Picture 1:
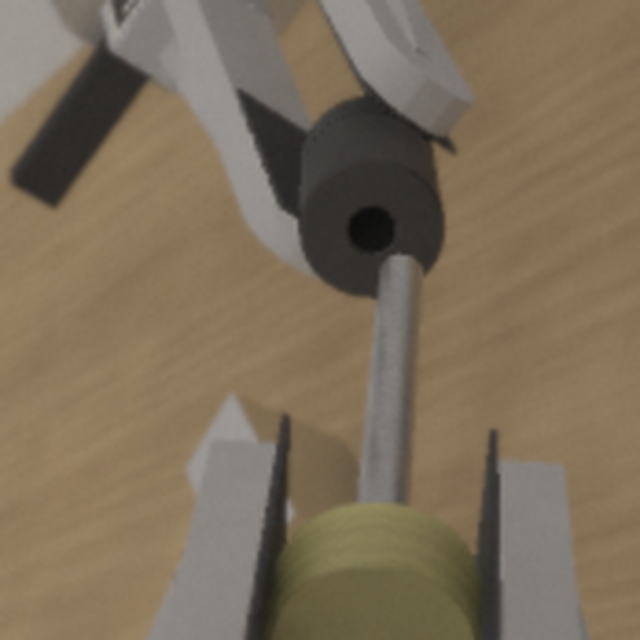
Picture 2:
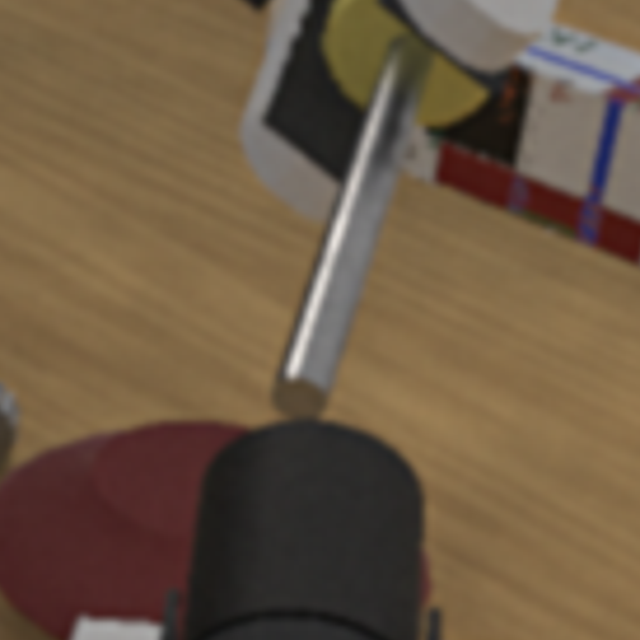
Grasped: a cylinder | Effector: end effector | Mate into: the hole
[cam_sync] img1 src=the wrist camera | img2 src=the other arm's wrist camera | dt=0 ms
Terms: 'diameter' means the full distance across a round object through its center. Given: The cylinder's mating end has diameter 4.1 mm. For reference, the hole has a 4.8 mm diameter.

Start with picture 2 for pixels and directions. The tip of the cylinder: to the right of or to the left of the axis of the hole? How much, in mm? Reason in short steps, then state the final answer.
Tip at x=298, y=399, hole at x=312, y=498
Gap along the axis ≈ 11.8 mm
Pushed straight in, it lands at x=288, y=518
Its miss has a component of 21.8 px left
Scale that way ≈ 15.25 px/mm
Offset = 21.8 / 15.25 = 1.4 mm
Final answer: 1.4 mm left
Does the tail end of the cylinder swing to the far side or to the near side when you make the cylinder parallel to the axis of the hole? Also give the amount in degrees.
1° to the near side
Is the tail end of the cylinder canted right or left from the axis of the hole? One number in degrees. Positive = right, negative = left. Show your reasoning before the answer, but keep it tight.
Tip at x=298, y=399
30 mm back along its center line: x=375, y=162
If it were straight, that would be at x=320, y=147
The difference has a component of 55.5 px right
At about 12.62 px/mm, that's 55.5 / 12.62 = 4.4 mm
Its tail end leans asin(4.4 / 30) = 8° that way, so its tip points left
Final answer: +8
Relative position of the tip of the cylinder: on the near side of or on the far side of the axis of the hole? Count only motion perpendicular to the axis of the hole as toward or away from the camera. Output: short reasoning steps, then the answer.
Picture 2: tip at x=298, y=399, hole at x=312, y=498
Picture 1: tip at x=401, y=273, hole at x=372, y=231
Let g be the gap along the axis, d the offset away from picture 2's camera, and s the offset to the right in picture 2
s ≈ -1.4 mm
In picture 2 it looks 6.8 mm out along the axis: 0.7 g - 0.72 d = 6.8
In picture 1 it looks 4.1 mm out along the axis: 0.33 g + 0.61 d + 0.72 s = 4.1
Solving: g = 11.8 mm, d = 2.0 mm
Final answer: Far side
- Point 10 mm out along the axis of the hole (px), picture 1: x=374, y=266
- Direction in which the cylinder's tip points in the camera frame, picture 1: [0.05, -0.54, 0.84]
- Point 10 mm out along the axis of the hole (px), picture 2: x=319, y=396
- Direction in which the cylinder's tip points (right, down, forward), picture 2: [-0.20, 0.64, -0.74]
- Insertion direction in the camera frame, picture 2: [-0.05, 0.68, -0.73]
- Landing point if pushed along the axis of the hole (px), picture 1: x=397, y=231
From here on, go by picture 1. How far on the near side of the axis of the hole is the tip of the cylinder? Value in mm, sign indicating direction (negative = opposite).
-0.3
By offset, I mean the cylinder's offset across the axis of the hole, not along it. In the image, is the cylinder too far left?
No
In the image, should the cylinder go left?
Yes
